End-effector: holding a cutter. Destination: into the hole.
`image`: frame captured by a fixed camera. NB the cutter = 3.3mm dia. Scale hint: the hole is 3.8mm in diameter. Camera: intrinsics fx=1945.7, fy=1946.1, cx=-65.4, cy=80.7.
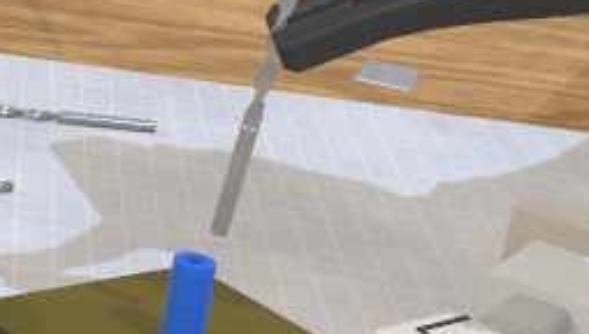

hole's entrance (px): [195, 260]
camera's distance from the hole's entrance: 36.3 cm
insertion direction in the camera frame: [-0.12, 0.95, 0.30]
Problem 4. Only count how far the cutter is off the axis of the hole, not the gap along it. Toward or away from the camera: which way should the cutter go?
Toward the camera
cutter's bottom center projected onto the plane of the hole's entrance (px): [214, 254]
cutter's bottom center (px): [218, 232]
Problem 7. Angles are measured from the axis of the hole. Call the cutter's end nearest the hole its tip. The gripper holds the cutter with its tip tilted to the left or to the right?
The tip is tilted to the left.
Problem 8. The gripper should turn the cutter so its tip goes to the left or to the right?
So the tip goes to the right.
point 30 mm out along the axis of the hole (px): [222, 106]
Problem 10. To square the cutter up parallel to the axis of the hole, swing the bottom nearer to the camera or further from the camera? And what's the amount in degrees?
16 degrees nearer
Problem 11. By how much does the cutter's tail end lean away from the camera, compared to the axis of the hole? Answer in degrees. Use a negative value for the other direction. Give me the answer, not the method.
-16
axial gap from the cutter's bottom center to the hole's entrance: 4.4 mm
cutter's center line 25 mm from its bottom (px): [251, 123]
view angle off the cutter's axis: 54 degrees
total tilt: 16 degrees
